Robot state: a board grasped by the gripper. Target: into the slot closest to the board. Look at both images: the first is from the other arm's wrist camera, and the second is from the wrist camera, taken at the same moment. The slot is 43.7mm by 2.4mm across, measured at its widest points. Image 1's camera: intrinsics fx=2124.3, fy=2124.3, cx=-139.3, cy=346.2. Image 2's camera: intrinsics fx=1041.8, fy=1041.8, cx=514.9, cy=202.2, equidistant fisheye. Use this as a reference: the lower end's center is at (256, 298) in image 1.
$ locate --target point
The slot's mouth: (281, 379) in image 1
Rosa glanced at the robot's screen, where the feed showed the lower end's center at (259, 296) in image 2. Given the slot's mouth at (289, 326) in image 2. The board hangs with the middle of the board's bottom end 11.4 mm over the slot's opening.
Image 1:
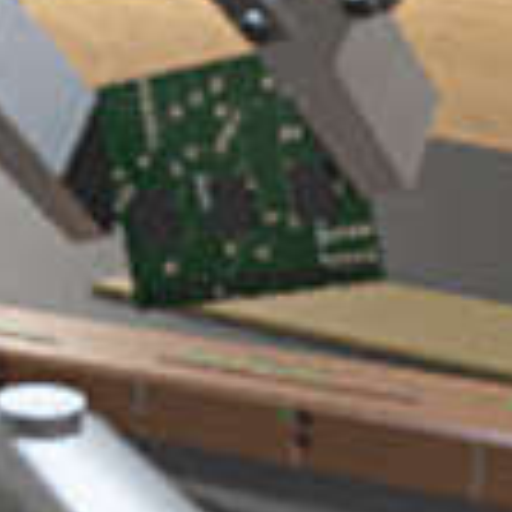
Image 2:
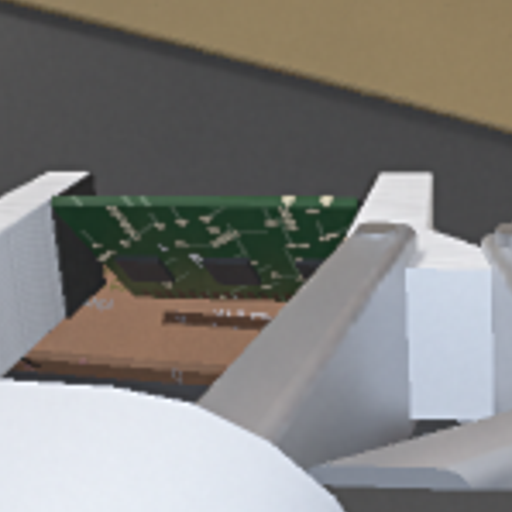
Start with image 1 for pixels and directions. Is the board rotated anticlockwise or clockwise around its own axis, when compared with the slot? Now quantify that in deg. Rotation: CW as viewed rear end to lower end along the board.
Clockwise, 2°
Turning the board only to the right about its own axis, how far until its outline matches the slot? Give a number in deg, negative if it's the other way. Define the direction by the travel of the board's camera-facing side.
2
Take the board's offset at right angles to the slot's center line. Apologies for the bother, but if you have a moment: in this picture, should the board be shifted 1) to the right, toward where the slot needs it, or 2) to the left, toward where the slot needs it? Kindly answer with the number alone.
1
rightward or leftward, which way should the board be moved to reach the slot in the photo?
rightward
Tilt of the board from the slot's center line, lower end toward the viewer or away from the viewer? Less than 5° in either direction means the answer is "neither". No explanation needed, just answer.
Toward
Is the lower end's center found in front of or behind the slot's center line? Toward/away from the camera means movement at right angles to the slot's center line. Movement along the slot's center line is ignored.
Behind
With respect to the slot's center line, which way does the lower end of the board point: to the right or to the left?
Right
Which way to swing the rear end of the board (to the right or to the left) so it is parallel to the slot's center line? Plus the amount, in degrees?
Right, 12°
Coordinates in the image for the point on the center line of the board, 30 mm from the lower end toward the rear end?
(219, 97)
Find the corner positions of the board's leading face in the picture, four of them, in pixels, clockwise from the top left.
(137, 313), (143, 312), (385, 281), (379, 283)
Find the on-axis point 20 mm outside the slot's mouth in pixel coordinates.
(285, 245)
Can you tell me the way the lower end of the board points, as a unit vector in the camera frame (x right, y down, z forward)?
[0.19, 0.98, 0.07]
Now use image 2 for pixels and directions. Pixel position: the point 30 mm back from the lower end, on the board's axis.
(207, 218)
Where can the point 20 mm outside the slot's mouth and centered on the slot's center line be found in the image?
(292, 284)
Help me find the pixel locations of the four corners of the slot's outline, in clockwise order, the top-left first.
(163, 310), (415, 327), (415, 340), (162, 323)
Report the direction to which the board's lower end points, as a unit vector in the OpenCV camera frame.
[0.01, 0.43, 0.90]
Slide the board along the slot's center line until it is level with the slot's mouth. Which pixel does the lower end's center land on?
(259, 319)
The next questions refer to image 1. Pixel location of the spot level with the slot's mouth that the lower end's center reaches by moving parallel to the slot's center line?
(254, 373)
